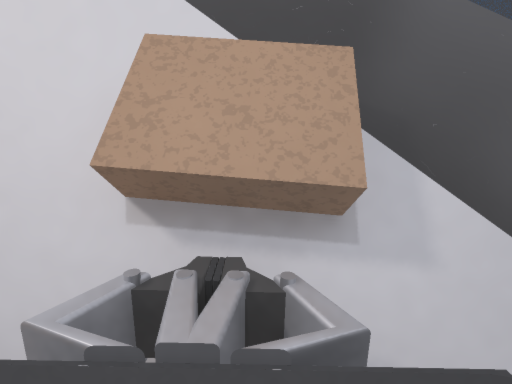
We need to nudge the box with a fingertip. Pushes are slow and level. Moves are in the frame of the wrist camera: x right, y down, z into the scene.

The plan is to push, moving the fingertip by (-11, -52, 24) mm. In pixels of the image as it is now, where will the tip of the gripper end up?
(202, 153)

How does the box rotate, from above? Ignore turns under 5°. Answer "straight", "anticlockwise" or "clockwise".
clockwise

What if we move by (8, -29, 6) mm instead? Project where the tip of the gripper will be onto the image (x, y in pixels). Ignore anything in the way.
(241, 205)
